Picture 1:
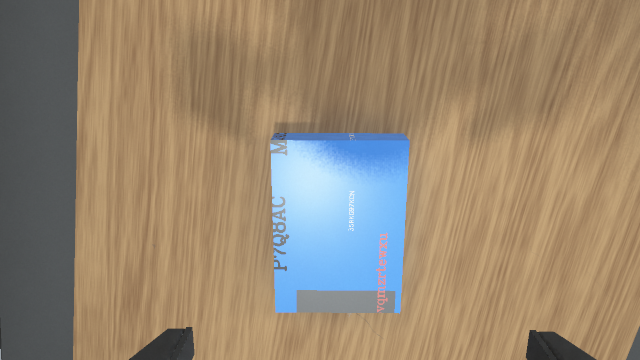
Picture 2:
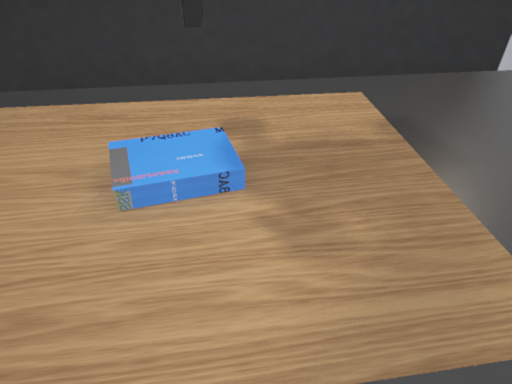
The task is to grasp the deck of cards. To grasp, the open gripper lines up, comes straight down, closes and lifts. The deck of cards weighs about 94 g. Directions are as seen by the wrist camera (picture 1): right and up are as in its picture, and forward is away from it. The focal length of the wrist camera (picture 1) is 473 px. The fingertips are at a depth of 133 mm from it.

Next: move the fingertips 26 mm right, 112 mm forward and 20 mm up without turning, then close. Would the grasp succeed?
No.

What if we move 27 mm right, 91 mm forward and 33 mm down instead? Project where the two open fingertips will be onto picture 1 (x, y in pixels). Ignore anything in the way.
(301, 344) and (499, 346)

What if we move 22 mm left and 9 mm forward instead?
(128, 329) and (439, 332)

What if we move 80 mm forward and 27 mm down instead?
(241, 338) and (449, 340)

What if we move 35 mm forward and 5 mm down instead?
(220, 320) and (483, 322)

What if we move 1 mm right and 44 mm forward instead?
(227, 301) and (478, 303)

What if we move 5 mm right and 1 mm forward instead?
(211, 339) and (543, 342)
